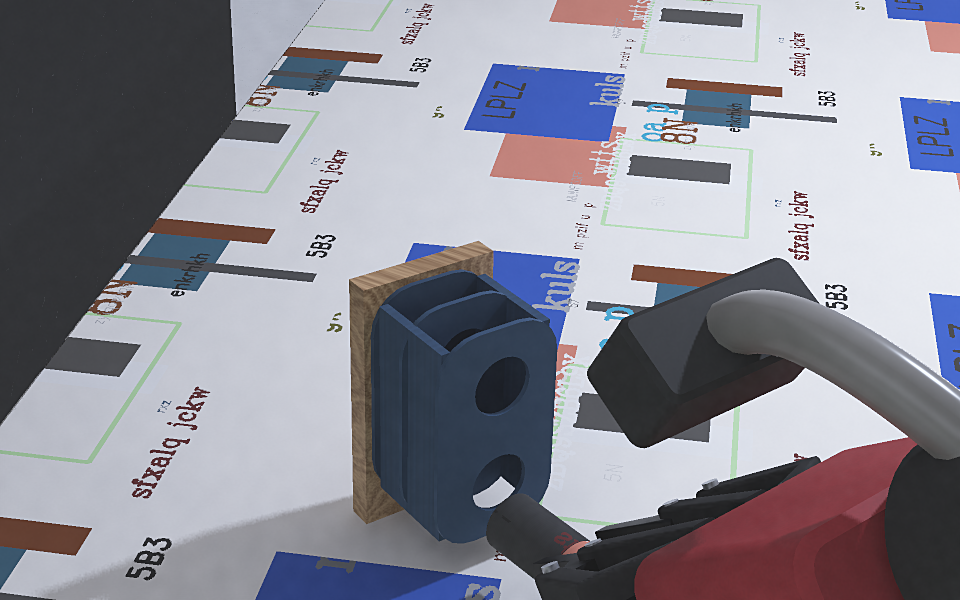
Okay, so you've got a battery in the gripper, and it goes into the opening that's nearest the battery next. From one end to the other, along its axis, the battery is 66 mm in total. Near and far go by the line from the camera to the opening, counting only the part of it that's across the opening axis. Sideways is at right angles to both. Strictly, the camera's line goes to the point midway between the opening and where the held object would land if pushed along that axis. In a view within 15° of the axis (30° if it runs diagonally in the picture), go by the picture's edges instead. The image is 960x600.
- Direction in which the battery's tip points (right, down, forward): [-0.63, -0.39, 0.67]

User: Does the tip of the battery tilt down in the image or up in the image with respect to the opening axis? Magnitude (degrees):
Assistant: 3.2 deg down
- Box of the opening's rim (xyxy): [472, 454, 525, 510]
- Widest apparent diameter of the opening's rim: 64 px
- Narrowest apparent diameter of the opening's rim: 42 px
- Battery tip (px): (509, 520)
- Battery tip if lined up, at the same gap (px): (521, 501)
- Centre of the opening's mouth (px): (499, 482)

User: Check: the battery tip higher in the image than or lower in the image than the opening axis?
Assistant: Lower

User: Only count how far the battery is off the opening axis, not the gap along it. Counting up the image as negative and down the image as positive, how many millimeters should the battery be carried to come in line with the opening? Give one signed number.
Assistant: -6.5 mm
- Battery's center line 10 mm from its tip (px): (531, 536)
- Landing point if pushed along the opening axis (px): (487, 500)
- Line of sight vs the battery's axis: 52.8 deg

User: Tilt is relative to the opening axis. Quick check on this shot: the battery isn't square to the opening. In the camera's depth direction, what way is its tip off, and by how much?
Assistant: Toward the camera, 2.3°

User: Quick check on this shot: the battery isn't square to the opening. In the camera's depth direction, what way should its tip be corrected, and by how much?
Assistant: Away from the camera, 2.3°
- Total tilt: 4.0 deg
